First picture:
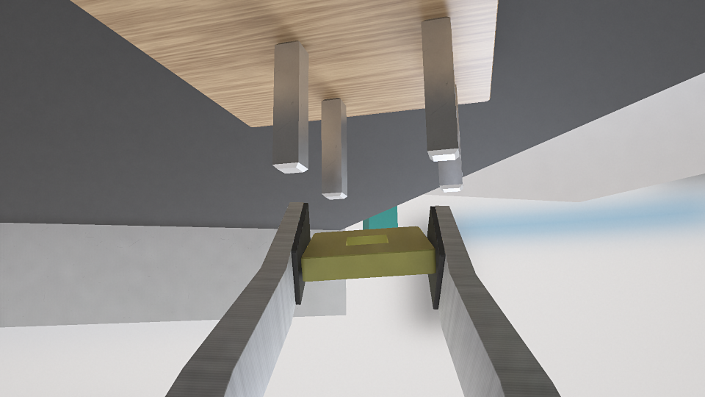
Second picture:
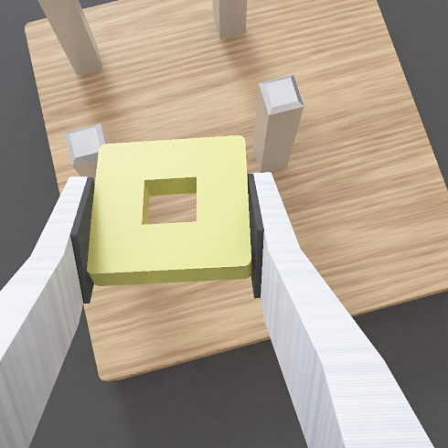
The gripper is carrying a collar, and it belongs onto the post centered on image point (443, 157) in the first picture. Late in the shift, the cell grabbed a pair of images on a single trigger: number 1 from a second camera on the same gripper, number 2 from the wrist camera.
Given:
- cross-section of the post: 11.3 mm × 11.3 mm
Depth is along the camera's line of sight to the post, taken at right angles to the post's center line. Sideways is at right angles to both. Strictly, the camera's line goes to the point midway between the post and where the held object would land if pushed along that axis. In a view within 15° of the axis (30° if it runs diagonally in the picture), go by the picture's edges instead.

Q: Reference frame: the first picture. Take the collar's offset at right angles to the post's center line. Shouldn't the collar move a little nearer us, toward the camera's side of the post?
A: No

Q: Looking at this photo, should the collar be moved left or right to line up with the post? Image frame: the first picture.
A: It should be moved right.

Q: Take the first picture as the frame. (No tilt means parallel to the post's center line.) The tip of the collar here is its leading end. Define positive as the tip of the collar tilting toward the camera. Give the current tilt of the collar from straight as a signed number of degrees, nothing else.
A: 17.4

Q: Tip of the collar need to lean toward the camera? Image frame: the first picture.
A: No
